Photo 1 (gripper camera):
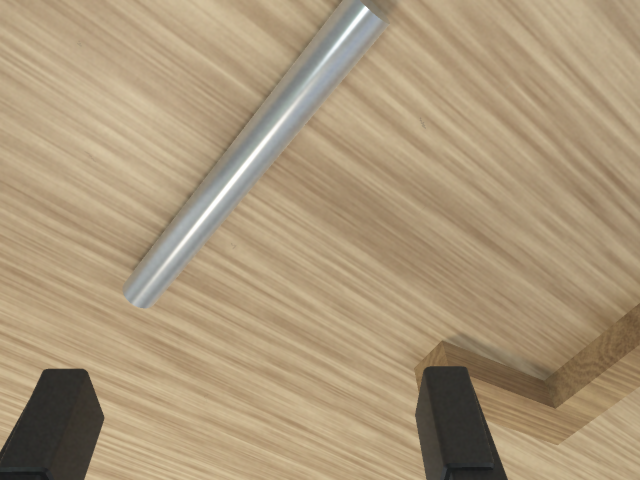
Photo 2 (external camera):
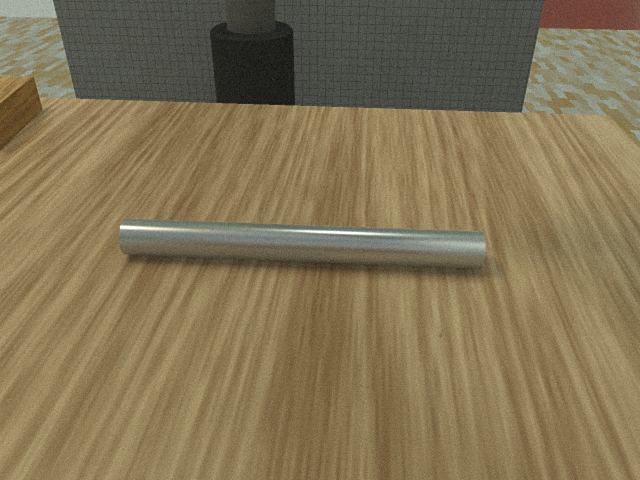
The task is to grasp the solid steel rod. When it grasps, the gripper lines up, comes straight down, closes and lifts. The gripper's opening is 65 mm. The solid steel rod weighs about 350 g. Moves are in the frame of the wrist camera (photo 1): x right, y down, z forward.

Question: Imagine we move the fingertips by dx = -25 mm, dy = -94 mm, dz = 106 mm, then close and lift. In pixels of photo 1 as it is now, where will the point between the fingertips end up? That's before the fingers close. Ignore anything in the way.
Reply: (224, 79)

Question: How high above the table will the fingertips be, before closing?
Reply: 5 mm

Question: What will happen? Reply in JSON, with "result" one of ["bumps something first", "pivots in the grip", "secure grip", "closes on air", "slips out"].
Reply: {"result": "bumps something first"}

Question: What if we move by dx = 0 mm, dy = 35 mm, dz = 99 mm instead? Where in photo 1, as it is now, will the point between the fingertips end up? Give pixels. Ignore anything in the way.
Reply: (287, 413)

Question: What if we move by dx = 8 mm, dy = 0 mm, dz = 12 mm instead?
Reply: (301, 378)

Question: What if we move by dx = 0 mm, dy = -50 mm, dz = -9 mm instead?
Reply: (253, 137)

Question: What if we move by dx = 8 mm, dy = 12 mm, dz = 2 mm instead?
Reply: (296, 449)

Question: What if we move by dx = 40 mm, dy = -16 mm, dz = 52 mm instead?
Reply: (411, 290)

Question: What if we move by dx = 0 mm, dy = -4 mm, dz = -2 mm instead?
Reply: (257, 377)

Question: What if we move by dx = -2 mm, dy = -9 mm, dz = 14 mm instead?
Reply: (256, 338)
